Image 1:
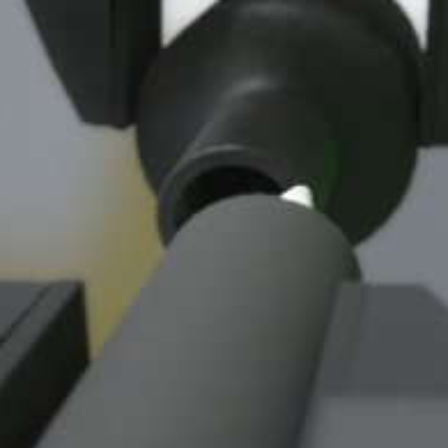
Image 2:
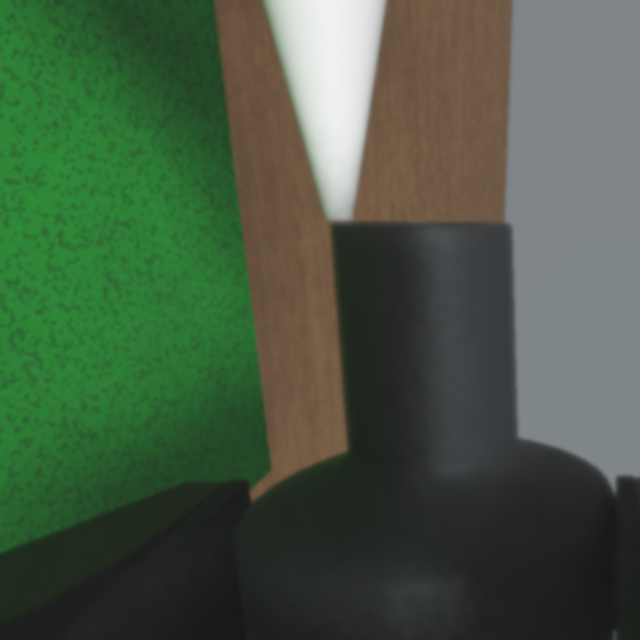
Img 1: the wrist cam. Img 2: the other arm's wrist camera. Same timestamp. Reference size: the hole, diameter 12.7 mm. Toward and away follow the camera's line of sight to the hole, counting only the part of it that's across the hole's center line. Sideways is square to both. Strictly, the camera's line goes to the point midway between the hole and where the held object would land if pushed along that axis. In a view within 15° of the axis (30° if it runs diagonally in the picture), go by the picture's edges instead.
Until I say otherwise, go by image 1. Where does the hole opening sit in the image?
(235, 221)
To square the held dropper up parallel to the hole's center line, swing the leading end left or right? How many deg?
0 degrees
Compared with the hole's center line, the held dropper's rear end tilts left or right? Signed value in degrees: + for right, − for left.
0
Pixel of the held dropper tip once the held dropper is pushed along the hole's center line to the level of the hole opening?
(301, 194)
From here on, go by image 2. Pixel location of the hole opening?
(424, 222)
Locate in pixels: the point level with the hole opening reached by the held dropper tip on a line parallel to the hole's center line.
(339, 221)
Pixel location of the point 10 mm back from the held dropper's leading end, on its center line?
(331, 104)
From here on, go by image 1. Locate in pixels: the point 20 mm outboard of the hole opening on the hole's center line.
(190, 307)
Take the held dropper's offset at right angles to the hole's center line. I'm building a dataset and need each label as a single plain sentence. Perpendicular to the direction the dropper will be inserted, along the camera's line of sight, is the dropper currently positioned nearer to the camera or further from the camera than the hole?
It is positioned nearer to the camera.
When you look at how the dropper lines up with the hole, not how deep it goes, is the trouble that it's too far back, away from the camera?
No
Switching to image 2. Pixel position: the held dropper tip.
(339, 219)
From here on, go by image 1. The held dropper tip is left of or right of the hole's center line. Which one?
right
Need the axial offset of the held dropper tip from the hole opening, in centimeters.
0.02
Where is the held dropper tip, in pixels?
(301, 195)
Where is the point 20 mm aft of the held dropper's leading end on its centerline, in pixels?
(267, 277)
